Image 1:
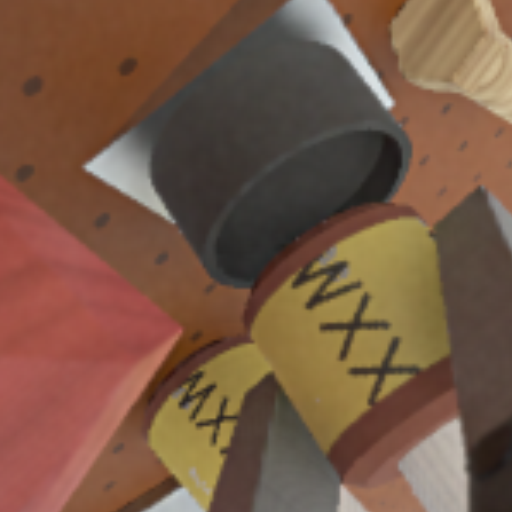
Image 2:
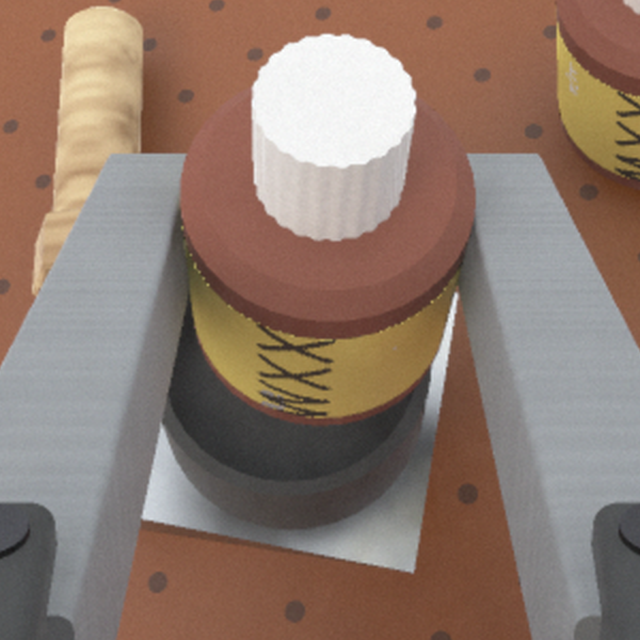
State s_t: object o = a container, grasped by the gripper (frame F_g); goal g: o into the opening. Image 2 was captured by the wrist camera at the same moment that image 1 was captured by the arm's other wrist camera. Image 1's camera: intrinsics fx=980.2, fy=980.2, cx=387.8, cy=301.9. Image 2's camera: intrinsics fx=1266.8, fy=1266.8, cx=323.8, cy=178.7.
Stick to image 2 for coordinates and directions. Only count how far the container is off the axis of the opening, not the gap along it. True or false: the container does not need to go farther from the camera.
True
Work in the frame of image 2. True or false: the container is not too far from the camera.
False
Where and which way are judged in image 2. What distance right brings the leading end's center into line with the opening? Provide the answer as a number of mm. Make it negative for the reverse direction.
-3
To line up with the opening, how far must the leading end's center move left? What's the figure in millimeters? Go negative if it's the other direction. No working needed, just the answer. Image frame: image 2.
3
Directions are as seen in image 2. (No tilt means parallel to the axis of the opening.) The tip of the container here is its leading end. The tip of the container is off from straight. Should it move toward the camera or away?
away
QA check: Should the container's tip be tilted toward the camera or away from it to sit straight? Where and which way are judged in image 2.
The tip should be tilted 3° away from the camera.
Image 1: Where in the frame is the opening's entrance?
(311,209)
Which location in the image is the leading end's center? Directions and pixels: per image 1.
(325,259)
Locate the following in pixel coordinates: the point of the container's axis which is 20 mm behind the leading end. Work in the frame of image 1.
(407,381)
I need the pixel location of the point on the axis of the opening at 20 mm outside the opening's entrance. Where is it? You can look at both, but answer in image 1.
(394,326)
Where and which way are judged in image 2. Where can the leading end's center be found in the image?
(319,314)
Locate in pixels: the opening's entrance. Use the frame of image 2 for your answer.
(290,355)
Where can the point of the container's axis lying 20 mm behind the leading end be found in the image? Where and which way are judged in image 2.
(325,222)
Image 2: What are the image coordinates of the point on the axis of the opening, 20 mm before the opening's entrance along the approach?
(285,280)
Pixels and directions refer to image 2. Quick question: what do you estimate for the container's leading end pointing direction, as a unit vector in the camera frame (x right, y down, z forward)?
[-0.03, 0.54, 0.84]
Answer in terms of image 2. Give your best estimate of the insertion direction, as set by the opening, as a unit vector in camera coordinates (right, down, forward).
[0.00, 0.49, 0.87]
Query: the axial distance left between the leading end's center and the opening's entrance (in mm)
6
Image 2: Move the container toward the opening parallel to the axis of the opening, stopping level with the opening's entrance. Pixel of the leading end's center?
(320,333)
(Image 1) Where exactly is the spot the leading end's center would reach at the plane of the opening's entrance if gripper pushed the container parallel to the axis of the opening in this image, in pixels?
(303,229)
